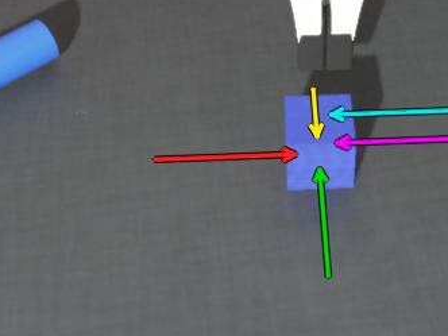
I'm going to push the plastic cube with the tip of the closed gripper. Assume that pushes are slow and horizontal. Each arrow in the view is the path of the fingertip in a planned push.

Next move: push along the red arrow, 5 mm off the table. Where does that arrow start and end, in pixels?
From (155, 159) to (295, 154)

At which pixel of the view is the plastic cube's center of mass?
(319, 142)

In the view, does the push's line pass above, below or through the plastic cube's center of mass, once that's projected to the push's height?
Through it

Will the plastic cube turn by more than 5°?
No.
